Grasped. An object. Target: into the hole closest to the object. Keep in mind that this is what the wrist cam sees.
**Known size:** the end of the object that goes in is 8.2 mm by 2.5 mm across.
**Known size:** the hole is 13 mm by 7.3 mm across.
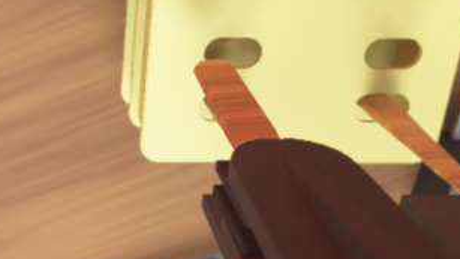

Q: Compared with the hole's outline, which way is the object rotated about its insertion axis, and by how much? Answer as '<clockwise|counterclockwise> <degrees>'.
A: counterclockwise 7
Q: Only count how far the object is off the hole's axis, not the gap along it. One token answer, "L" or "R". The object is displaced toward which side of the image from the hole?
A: L
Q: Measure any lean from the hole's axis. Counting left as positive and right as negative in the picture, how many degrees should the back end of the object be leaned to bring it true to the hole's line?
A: -3°
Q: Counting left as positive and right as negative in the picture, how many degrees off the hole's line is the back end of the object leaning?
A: 3°
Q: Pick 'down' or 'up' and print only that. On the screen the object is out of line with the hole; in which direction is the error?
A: up
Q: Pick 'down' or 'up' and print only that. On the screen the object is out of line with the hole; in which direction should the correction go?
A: down
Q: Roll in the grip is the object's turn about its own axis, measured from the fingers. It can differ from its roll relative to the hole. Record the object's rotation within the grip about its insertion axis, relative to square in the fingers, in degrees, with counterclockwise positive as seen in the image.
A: +6°
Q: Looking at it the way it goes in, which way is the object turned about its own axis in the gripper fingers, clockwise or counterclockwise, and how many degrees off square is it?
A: 6° counterclockwise
